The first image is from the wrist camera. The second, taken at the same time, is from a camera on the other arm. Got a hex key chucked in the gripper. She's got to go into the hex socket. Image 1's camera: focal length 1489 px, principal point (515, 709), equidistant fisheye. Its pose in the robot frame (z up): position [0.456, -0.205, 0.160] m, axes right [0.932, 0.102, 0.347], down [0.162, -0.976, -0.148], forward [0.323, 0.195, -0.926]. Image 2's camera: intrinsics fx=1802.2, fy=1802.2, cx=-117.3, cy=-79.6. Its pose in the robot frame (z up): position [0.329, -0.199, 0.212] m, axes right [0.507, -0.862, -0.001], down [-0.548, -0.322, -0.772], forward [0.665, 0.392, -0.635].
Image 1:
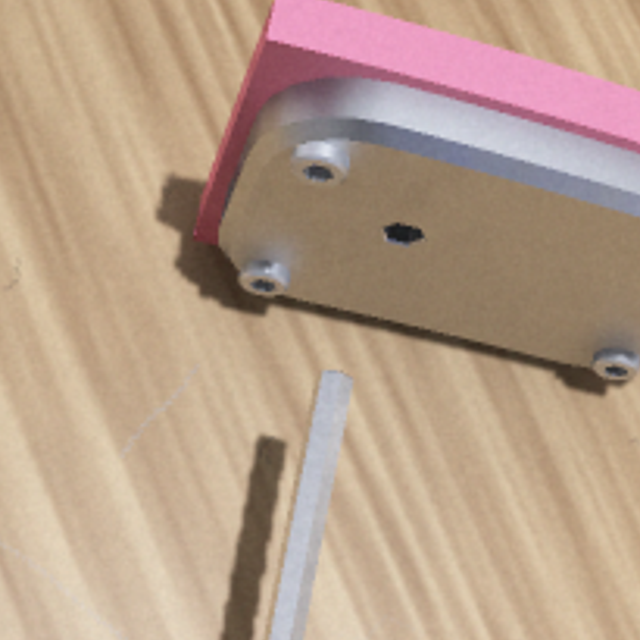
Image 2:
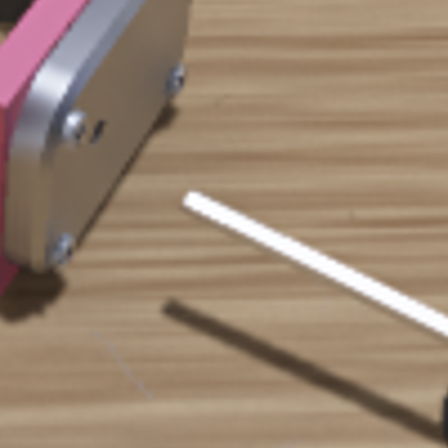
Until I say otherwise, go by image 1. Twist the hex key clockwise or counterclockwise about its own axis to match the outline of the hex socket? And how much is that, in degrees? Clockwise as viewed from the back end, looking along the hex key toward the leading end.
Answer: Can't tell exactly from this view: probably between 46° clockwise and 8° clockwise. A closer look or another angle would help.
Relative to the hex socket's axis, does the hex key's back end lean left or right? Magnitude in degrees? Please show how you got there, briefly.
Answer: Leading end at (335, 375)
20 mm back along its center line: (290, 603)
If it were straight, that would be at (301, 601)
The difference has a component of 11.5 px left
At about 12.19 px/mm, that's 11.5 / 12.19 = 0.9 mm
Its back end leans asin(0.9 / 20) = 3° that way, so its leading end points right
Final answer: Left, 3°
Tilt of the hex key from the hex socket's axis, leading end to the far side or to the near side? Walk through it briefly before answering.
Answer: If it were straight, the hex key would be seen about 67° from end-on
It's seen about 71° from end-on
Its back end leans 71 - 67 = 4° to the far side, so its leading end points to the near side
Final answer: Near side
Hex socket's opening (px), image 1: (402, 235)
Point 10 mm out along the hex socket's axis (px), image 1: (387, 336)
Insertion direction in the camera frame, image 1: [0.10, -0.98, 0.19]
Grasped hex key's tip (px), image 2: (186, 201)
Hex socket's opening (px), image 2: (98, 131)
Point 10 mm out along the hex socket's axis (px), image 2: (171, 160)
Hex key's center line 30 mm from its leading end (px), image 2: (418, 316)
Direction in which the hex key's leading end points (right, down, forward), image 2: [-0.84, -0.39, 0.37]
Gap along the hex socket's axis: 13.8 mm
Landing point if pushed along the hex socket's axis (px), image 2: (85, 159)
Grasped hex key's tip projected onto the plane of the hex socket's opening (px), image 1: (357, 234)
